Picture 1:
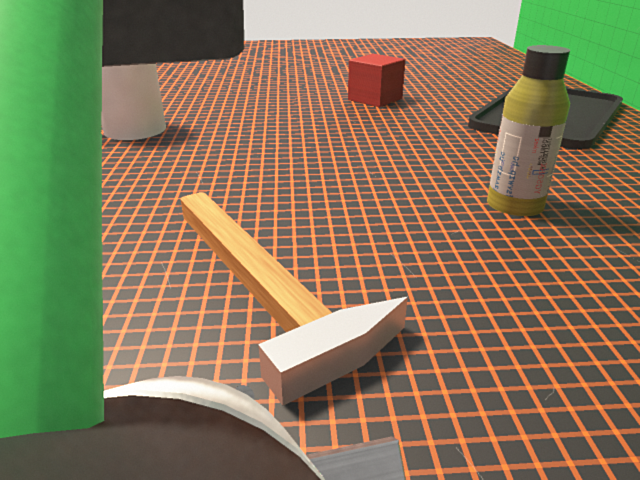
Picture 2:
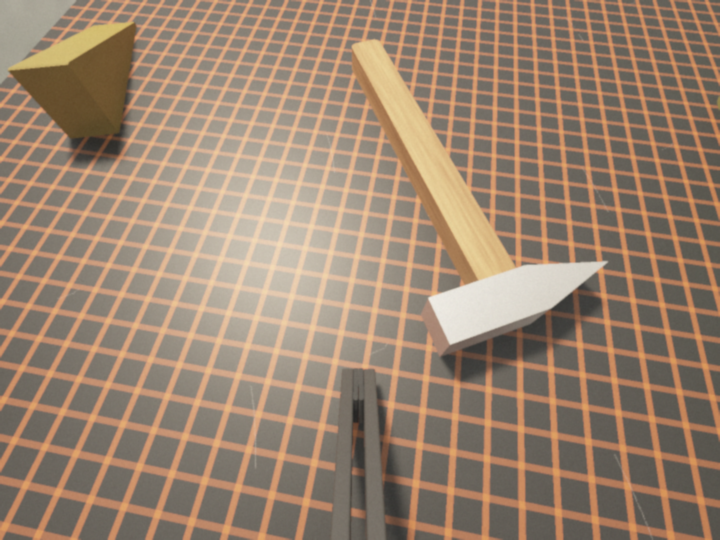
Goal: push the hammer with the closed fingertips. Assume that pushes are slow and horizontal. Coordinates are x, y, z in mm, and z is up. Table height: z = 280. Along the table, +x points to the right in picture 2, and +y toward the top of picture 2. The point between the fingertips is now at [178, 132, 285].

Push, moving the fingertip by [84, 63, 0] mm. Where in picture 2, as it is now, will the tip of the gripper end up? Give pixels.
[524, 251]

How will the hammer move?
It slides along with almost no turn.

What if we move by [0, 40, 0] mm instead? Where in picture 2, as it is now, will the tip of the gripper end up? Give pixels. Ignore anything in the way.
[358, 293]
